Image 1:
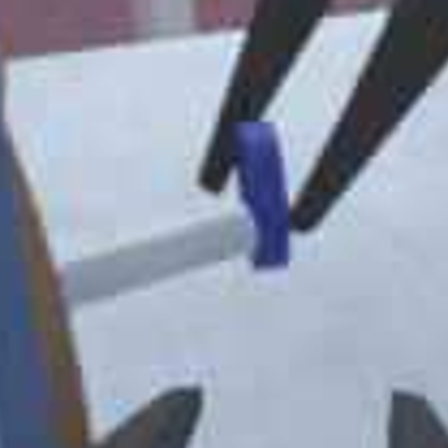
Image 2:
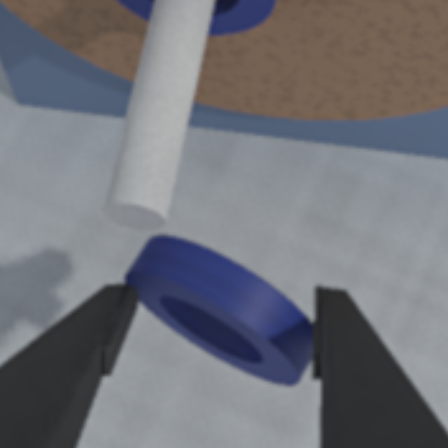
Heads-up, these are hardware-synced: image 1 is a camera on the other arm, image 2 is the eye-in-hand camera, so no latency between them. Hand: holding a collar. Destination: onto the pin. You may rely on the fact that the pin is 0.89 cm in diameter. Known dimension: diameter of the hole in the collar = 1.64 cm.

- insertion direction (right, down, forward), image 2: [0.12, -0.85, 0.50]

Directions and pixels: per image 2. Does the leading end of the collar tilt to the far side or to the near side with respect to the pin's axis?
near side
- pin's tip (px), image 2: (134, 217)

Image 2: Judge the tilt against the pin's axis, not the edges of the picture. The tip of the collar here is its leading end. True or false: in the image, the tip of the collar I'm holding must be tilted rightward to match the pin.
False

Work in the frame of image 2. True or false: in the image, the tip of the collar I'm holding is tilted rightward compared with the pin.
True
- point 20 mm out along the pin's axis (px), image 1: (341, 197)
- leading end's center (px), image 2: (234, 292)
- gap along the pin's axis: 8.4 mm
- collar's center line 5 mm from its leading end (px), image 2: (215, 323)
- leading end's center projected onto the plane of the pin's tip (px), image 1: (205, 209)
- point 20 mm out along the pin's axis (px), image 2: (101, 355)
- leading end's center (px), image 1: (245, 197)
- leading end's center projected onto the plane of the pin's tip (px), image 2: (244, 236)
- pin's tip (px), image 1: (244, 227)

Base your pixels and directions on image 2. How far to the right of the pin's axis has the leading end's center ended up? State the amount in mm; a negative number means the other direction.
15.6

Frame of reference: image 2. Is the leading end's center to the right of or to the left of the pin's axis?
right

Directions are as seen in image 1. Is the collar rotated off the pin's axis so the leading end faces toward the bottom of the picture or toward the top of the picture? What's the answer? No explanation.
up

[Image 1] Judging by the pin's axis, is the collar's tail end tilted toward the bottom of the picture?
yes
